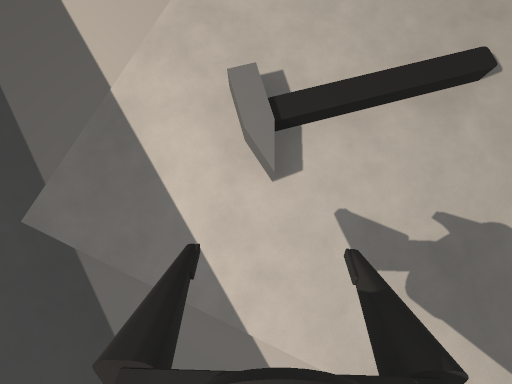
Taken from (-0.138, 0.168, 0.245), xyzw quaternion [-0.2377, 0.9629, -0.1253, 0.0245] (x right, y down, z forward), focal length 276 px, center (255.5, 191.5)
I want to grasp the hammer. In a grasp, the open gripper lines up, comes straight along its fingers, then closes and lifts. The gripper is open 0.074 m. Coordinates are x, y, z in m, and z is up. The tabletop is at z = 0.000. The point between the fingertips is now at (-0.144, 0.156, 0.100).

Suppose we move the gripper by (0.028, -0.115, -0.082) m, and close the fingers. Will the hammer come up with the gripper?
No

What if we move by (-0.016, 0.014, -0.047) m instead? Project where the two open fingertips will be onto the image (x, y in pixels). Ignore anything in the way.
(224, 281) and (336, 285)

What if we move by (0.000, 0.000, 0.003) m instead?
(199, 245) and (346, 250)

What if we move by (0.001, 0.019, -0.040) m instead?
(195, 276) and (311, 280)

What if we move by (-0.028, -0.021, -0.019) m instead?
(265, 239) and (391, 243)

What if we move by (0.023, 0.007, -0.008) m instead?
(158, 239) and (294, 244)
